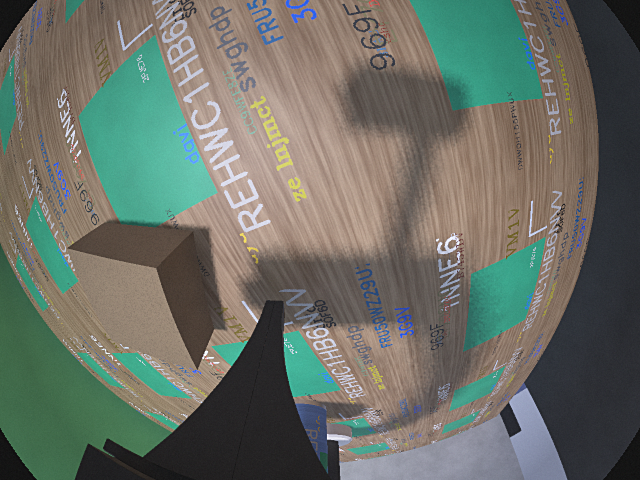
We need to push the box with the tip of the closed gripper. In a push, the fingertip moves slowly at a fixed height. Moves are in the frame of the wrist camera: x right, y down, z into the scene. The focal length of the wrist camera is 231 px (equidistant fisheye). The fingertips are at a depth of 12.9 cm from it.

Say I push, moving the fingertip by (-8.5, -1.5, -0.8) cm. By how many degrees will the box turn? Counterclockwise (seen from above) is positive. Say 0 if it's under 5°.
8
